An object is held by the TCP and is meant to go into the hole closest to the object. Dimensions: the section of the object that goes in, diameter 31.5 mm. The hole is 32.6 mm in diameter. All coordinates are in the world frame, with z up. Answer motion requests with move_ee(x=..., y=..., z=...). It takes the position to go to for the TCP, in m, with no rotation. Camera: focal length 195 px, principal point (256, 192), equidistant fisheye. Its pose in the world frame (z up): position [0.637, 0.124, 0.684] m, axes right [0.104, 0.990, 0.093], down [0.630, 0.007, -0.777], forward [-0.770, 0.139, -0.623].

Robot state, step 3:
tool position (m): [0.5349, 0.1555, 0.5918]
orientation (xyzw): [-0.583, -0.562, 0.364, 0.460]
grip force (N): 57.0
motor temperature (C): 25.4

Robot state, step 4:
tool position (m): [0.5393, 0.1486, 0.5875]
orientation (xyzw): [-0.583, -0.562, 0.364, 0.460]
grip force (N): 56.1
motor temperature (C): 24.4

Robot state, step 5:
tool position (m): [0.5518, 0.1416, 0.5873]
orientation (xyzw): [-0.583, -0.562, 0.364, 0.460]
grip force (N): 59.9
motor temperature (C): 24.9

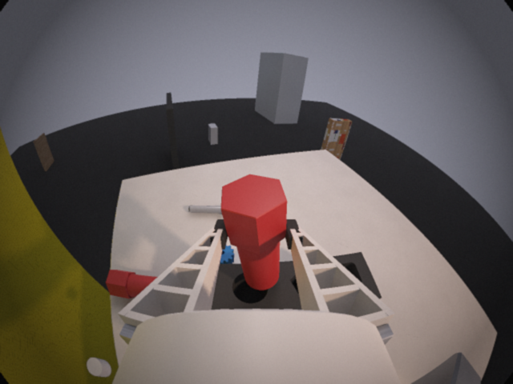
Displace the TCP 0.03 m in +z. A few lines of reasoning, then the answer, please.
Now at [0.5518, 0.1416, 0.5873]
Move by [0.0000, 0.0000, 0.0300]
x: 0.5518 + 0.0000 = 0.5518
y: 0.1416 + 0.0000 = 0.1416
z: 0.5873 + 0.0300 = 0.6173
=> move_ee(x=0.5518, y=0.1416, z=0.6173)

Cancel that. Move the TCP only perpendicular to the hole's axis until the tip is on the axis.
move_ee(x=0.5616, y=0.1305, z=0.5873)

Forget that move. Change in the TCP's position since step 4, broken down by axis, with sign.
[0.0125, -0.0070, -0.0002]
